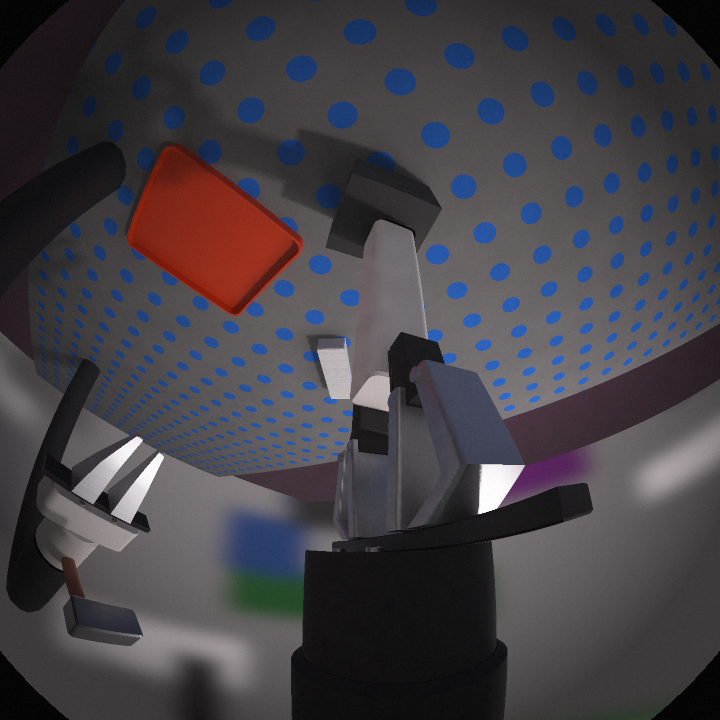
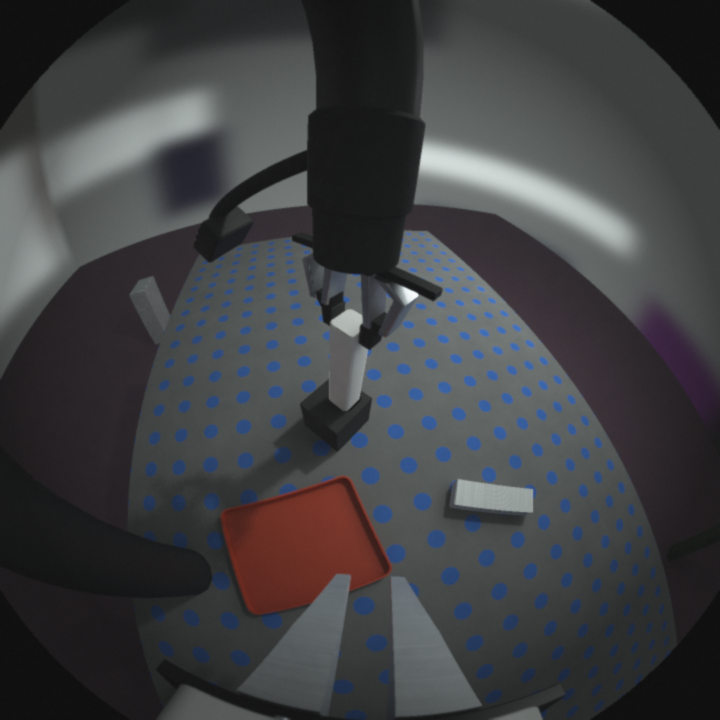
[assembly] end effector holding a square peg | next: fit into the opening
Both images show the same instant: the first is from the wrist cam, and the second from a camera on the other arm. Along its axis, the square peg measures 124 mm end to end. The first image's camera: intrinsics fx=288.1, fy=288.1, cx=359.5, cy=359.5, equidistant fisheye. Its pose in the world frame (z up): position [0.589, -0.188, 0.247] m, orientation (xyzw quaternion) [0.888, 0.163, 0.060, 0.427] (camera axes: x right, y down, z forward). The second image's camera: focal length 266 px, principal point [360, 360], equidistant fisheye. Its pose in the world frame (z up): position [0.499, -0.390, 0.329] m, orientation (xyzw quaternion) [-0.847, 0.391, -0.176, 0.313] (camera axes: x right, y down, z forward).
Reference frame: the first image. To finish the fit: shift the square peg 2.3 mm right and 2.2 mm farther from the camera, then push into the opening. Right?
Not yet. Tilt the square peg's rear end 2° right and 3° closer to the camera, pivoting on its tip. Then make that move, and push it straight in.
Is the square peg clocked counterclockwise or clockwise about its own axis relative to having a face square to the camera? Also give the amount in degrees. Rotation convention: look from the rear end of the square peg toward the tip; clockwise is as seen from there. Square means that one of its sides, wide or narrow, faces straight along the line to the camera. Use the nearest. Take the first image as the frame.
25° clockwise
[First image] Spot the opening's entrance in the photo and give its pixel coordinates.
[391, 240]
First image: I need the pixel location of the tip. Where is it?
[388, 240]
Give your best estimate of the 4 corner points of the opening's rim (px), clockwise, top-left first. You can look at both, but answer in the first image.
[380, 216], [418, 231], [401, 262], [365, 249]
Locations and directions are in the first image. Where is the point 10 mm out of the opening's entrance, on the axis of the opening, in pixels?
[392, 246]
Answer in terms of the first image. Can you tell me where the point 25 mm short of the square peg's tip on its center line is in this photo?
[388, 259]
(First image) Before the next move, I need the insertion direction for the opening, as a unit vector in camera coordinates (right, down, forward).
[0.03, -0.78, 0.63]
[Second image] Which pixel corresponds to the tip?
[344, 398]
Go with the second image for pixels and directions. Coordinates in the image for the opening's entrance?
[346, 398]
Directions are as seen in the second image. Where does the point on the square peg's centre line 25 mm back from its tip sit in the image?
[345, 386]
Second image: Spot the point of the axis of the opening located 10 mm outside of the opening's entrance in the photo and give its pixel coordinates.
[346, 394]
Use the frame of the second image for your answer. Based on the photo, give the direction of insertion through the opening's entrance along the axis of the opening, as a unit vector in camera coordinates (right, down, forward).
[-0.05, 0.67, 0.74]
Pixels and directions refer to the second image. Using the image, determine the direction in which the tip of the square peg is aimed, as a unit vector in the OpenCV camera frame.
[-0.09, 0.63, 0.77]
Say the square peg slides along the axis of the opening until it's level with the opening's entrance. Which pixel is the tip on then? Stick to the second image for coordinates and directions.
[344, 400]
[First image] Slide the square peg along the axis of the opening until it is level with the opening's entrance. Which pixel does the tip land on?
[388, 237]
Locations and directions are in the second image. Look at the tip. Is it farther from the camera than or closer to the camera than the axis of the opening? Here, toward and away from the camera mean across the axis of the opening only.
Closer
